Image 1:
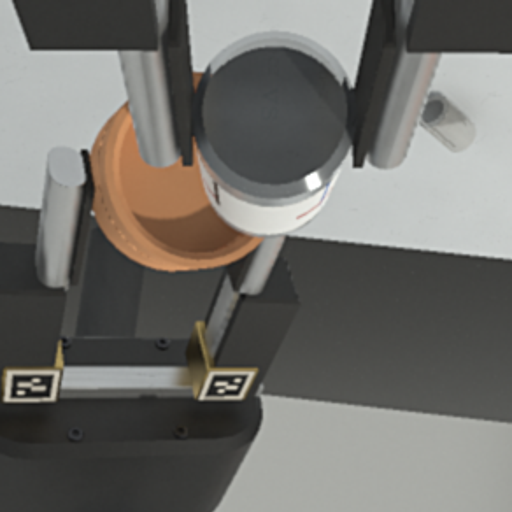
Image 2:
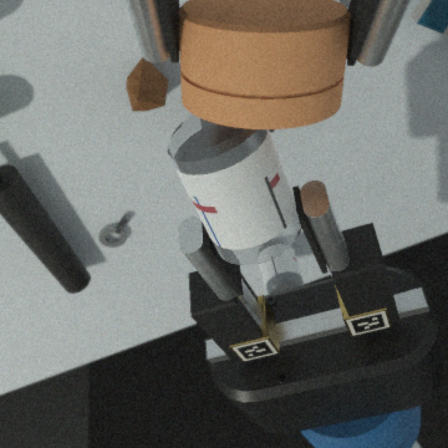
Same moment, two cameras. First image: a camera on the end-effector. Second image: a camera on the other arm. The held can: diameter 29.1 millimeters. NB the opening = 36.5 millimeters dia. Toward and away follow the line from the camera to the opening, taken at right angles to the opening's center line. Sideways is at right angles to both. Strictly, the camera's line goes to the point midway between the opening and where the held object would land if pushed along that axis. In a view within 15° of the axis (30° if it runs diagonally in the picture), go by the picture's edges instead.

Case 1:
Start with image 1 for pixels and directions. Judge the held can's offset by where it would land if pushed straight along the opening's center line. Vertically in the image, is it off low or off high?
Low
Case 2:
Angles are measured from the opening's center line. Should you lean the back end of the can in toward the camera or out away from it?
away
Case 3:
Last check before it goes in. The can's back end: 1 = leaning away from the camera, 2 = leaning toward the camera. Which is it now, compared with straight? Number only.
2
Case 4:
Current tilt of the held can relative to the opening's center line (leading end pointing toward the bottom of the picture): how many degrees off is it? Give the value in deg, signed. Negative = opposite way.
13
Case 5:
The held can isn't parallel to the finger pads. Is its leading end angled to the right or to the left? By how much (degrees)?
0°
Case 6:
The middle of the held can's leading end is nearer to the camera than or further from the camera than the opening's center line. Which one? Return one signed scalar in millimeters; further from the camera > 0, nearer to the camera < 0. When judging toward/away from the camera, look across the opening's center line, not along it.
12.2
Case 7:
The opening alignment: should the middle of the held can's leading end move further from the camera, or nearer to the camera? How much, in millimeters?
nearer, 12.2 mm
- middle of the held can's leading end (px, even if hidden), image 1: (267, 174)
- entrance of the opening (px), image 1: (199, 171)
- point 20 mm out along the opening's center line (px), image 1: (228, 157)
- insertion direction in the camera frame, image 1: [-0.34, -0.14, 0.93]
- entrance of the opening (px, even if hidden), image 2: (261, 98)
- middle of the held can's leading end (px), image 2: (211, 125)
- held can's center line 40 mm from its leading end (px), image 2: (257, 230)
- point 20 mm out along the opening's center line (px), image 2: (258, 164)
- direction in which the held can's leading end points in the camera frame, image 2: [-0.35, -0.73, -0.58]
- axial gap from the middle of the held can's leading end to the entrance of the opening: 7.8 mm
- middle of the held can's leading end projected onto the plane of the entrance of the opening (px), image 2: (211, 98)
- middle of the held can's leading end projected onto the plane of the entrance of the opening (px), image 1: (254, 179)
